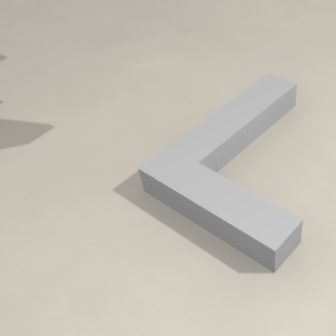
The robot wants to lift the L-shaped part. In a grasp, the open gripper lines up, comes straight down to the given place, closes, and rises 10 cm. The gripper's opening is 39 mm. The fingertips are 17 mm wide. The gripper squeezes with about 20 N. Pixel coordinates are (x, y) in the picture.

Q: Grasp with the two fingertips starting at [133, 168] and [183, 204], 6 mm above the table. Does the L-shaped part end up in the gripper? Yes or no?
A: No
